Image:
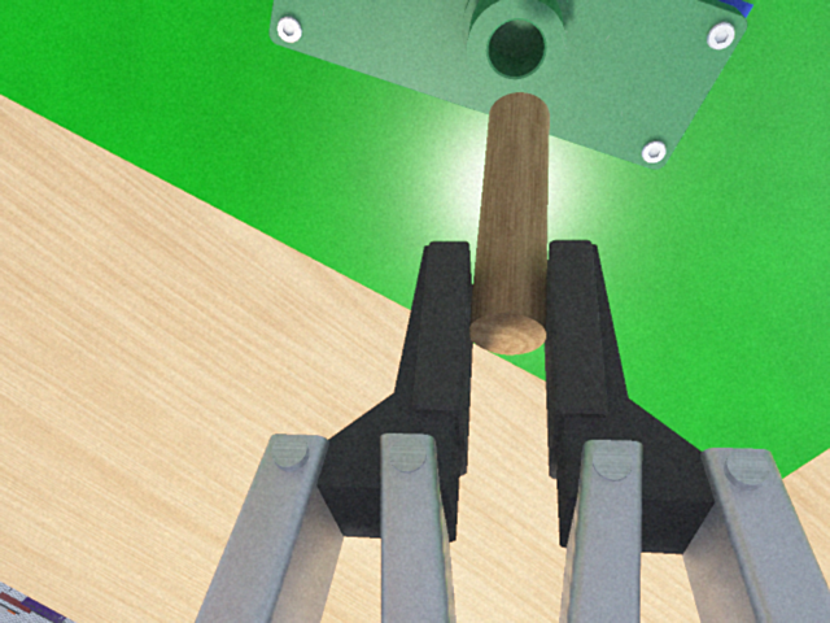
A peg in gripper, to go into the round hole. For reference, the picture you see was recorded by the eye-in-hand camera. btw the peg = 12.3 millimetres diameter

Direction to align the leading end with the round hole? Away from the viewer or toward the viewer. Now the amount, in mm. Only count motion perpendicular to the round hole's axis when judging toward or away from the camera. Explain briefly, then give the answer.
Leading end at [518, 117], round hole at [516, 49]
Gap along the axis ≈ 29.4 mm
Pushed straight in, it lands at [517, 66]
Its miss has a component of 16.7 px away from the viewer
Scale that way ≈ 4.3 px/mm
Offset = 16.7 / 4.3 = 3.9 mm
So: 3.9 mm toward
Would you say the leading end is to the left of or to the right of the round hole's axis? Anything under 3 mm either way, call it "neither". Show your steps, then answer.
Leading end at [518, 117], round hole at [516, 49]
Gap along the axis ≈ 29.4 mm
Pushed straight in, it lands at [517, 66]
Its miss has a component of 1.3 px to the right
Scale that way ≈ 4.32 px/mm
Offset = 1.3 / 4.32 = 0.3 mm
So: neither
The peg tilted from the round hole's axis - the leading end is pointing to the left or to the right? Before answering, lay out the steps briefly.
Leading end at [518, 117]
50 mm back along its center line: [507, 322]
If it were straight, that would be at [521, 258]
The difference has a component of 16.2 px to the left
At about 6.57 px/mm, that's 16.2 / 6.57 = 2.5 mm
Its back end leans asin(2.5 / 50) = 3° that way, so its leading end points to the right
So: right
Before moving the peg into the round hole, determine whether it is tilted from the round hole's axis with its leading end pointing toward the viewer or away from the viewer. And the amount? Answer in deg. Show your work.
Leading end at [518, 117]
50 mm back along its center line: [507, 322]
If it were straight, that would be at [521, 258]
The difference has a component of 71.9 px away from the viewer
At about 5.16 px/mm, that's 71.9 / 5.16 = 13.9 mm
Its back end leans asin(13.9 / 50) = 16° that way, so its leading end points toward the viewer
So: 16° toward
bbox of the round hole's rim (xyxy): [488, 20, 544, 77]
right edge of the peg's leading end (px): [549, 116]
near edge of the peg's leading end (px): [518, 92]
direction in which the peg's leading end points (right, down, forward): [0.12, -0.82, 0.56]
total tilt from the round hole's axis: 16°
